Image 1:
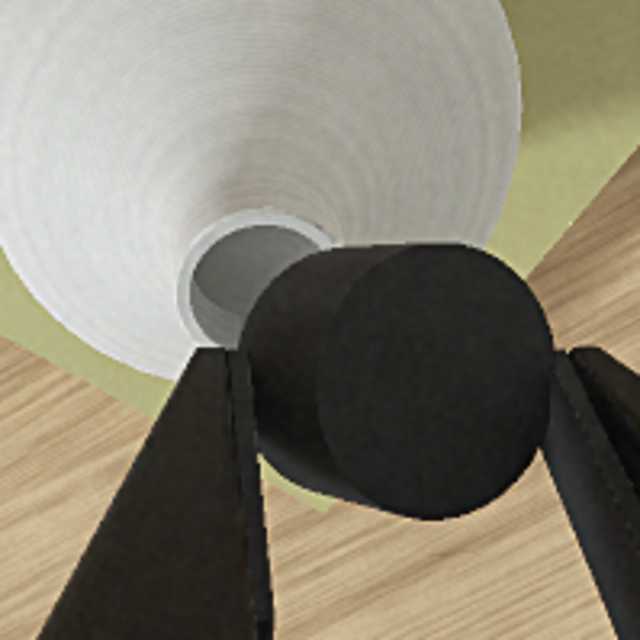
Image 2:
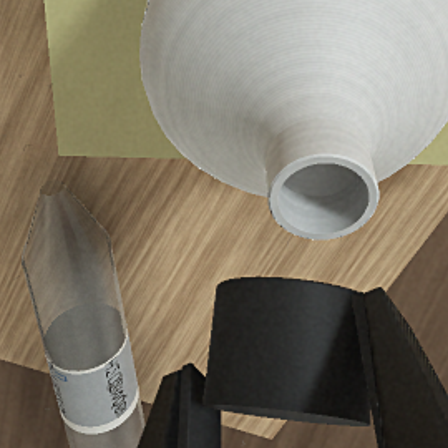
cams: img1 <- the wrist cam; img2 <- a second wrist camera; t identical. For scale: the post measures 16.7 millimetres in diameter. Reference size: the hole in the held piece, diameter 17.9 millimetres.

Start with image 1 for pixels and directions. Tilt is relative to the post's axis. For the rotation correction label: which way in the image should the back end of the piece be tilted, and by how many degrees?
Left, 26°
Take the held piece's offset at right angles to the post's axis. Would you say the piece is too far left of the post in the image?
No
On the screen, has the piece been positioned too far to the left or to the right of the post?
It has been positioned too far to the right.
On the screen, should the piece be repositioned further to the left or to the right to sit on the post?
It should be repositioned further to the left.
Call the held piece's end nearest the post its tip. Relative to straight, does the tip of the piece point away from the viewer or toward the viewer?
away
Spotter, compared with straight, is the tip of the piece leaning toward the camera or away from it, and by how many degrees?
Away from the camera, 21°
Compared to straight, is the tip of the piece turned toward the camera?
No
